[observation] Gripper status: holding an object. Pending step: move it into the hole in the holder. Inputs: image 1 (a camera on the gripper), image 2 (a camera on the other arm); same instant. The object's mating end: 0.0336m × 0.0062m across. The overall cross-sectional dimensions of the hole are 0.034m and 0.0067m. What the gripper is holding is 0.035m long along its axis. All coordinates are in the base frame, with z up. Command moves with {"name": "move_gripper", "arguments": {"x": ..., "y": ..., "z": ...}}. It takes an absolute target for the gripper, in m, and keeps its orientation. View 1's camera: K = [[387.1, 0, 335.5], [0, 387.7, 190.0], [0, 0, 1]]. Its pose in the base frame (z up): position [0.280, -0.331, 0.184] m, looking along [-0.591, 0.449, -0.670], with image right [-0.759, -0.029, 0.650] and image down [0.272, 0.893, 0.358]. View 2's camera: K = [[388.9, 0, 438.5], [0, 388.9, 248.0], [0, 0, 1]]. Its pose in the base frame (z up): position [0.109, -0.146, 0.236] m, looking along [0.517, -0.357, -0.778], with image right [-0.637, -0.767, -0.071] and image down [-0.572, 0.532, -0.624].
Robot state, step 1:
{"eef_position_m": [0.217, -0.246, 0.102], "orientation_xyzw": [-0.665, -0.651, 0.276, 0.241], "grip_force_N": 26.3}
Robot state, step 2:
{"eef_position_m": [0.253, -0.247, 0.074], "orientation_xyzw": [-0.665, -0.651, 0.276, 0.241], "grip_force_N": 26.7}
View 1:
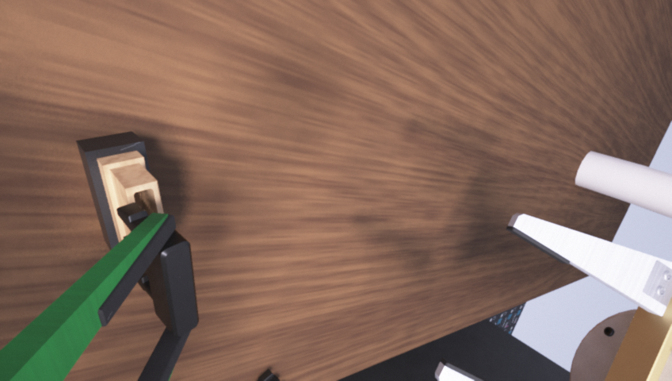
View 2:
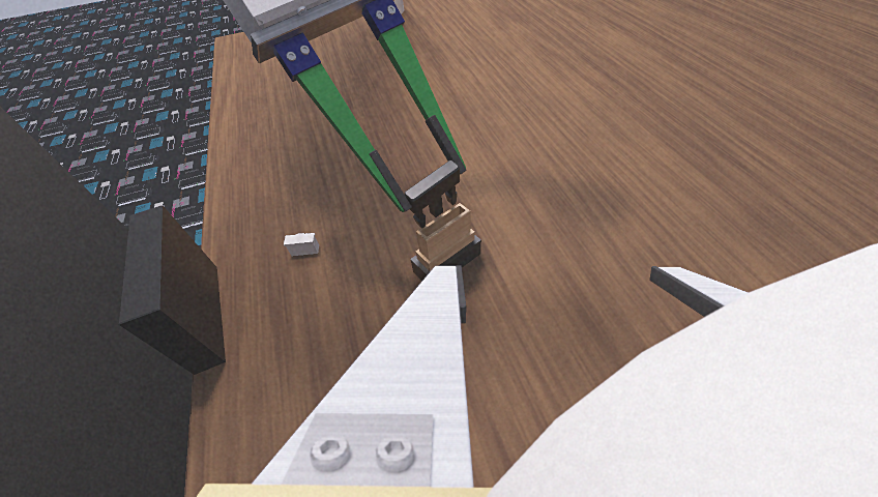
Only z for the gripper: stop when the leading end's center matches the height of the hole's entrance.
{"name": "move_gripper", "arguments": {"x": 0.253, "y": -0.247, "z": 0.072}}
